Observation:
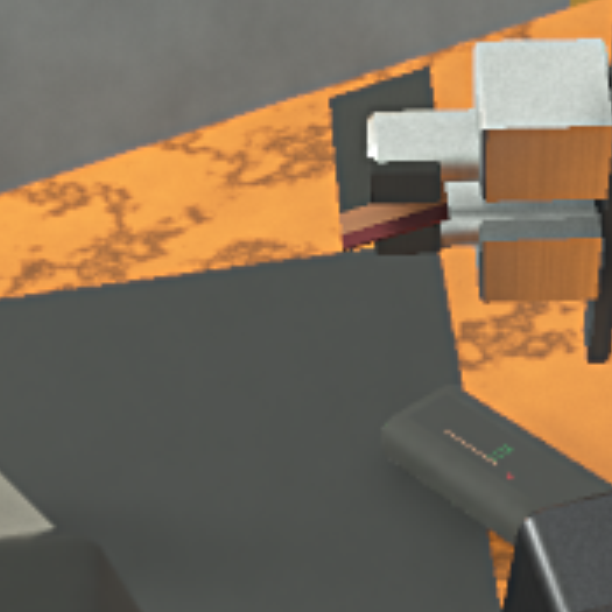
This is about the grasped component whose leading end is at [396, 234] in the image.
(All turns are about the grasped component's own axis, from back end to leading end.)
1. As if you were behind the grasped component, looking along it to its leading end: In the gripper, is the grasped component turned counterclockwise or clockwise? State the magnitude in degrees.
18.4° clockwise
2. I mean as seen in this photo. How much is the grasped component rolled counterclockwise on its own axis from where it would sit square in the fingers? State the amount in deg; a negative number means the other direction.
+18.4
